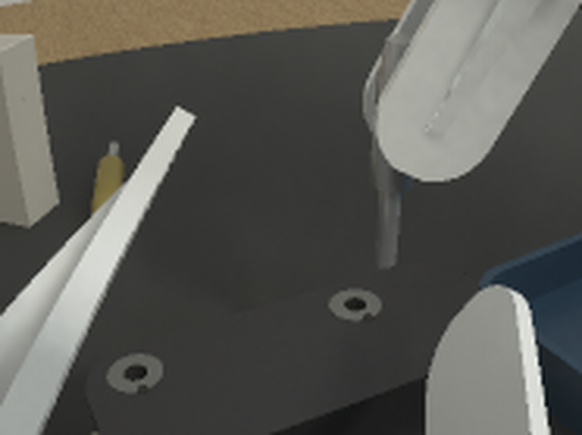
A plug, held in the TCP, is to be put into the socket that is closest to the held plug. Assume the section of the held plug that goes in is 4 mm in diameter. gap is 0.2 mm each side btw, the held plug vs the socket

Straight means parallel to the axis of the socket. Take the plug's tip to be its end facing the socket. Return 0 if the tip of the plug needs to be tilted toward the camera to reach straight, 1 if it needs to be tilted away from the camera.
0
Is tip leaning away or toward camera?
away
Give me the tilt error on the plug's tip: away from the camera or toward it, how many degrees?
Away from the camera, 3°
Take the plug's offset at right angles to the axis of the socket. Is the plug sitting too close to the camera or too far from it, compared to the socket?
Too far
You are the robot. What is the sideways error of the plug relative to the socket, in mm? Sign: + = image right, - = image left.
+5.6 mm
